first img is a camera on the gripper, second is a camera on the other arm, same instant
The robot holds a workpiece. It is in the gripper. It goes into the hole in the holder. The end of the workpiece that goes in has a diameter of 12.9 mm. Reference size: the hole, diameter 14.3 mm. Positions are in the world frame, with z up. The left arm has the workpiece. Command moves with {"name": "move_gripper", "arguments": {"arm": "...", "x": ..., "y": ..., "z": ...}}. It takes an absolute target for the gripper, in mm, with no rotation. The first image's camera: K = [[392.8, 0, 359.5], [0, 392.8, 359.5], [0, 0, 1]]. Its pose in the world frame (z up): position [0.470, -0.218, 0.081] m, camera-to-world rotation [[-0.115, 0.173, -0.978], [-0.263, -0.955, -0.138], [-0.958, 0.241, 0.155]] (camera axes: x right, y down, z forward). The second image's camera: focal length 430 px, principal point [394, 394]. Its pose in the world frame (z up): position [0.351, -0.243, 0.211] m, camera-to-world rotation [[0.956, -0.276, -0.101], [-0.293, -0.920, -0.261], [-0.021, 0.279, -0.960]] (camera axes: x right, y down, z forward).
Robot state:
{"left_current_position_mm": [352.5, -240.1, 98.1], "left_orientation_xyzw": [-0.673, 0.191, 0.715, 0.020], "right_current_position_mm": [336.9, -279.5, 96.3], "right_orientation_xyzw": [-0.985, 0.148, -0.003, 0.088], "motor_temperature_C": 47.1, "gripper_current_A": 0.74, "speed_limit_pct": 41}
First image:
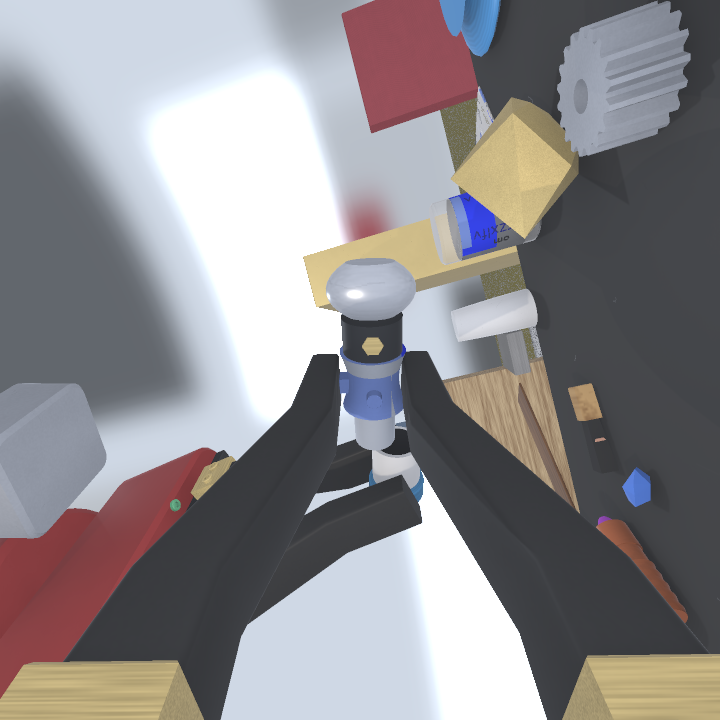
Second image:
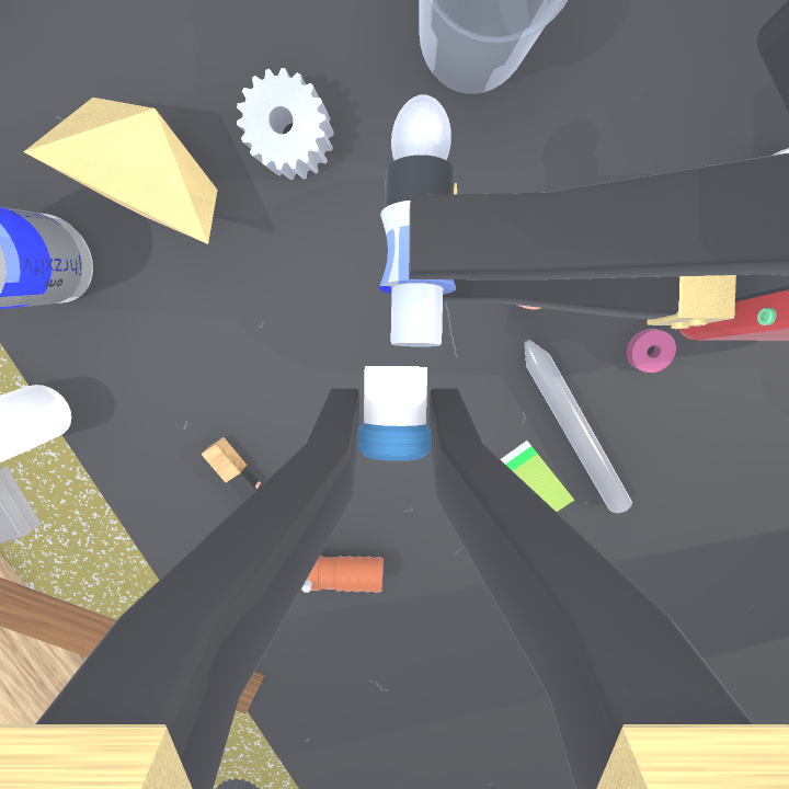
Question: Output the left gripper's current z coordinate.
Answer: 98.1 mm
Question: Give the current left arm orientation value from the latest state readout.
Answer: [-0.673, 0.191, 0.715, 0.020]
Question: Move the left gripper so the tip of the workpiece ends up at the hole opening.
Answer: {"name": "move_gripper", "arguments": {"arm": "left", "x": 345.5, "y": -245.3, "z": 92.5}}
